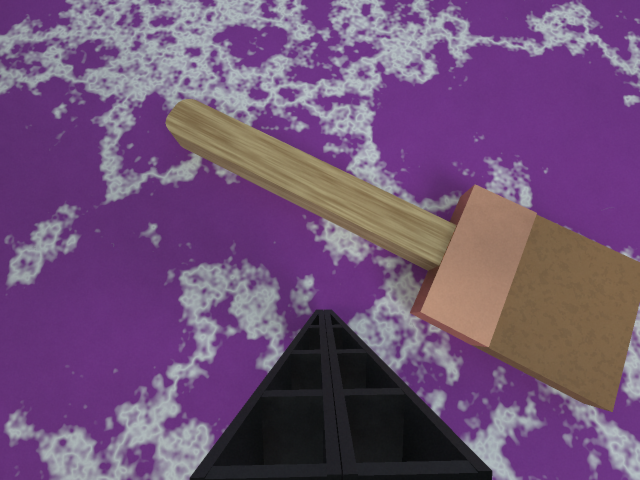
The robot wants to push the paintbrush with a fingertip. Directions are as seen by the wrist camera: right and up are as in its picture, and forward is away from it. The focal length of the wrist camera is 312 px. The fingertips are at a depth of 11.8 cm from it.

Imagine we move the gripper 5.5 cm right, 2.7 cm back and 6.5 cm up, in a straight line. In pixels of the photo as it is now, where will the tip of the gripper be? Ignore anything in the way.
(512, 133)

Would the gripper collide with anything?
No
